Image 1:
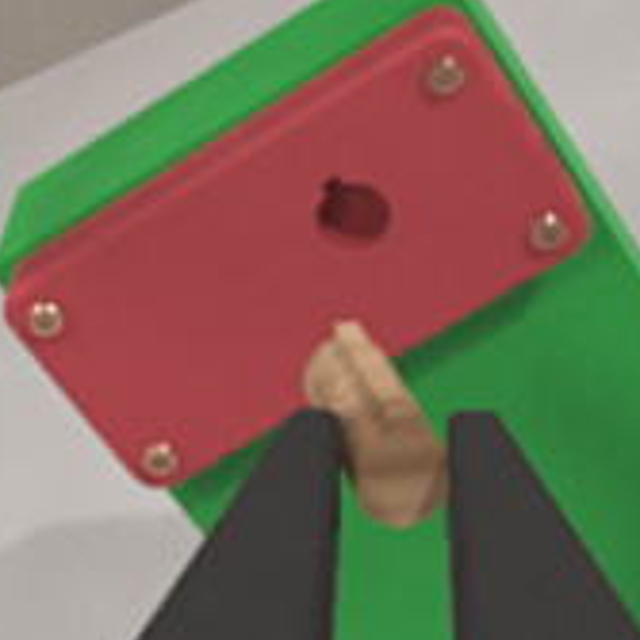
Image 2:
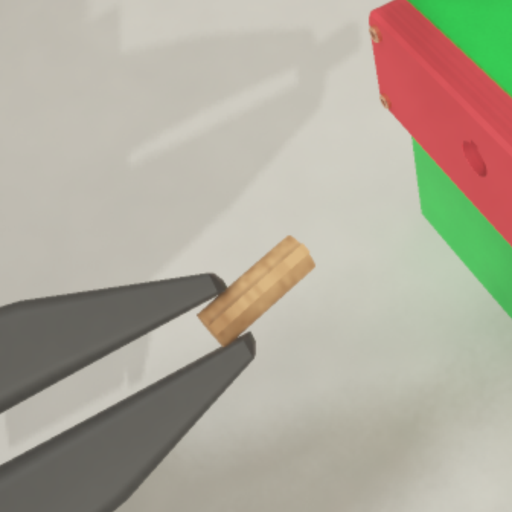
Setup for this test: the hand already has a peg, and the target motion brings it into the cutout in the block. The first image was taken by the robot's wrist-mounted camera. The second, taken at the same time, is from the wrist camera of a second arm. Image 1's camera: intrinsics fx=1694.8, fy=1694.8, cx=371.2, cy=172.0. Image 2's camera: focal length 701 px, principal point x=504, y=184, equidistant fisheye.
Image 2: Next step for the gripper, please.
Swing the peg's back end 9.3 deg toward the top of the picture and 8.6 deg further from the camera, pivoting on its leading end. Twist it 32.1 deg anticlockwise, as seen from its back end. Shift the peg 2.4 mm toward the bottom of the picture and 2.3 mm further from the camera. Then slide it straight in.
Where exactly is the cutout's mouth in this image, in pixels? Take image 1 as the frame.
x=353, y=218
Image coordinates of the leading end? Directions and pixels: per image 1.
x=347, y=377
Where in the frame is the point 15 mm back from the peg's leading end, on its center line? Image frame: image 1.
x=378, y=432
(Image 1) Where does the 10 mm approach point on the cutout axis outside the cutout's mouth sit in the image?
x=356, y=251
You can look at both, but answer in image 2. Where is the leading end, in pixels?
x=301, y=251
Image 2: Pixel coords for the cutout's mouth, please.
x=474, y=159
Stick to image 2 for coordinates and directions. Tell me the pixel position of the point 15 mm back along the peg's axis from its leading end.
x=249, y=297
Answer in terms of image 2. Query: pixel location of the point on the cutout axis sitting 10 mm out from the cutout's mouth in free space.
x=439, y=180
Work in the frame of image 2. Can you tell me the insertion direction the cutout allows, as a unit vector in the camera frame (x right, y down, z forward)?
[0.78, -0.49, 0.37]
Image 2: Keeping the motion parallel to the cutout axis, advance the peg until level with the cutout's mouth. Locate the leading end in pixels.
x=471, y=148
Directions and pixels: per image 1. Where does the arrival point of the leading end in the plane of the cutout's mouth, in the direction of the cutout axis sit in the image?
x=334, y=202
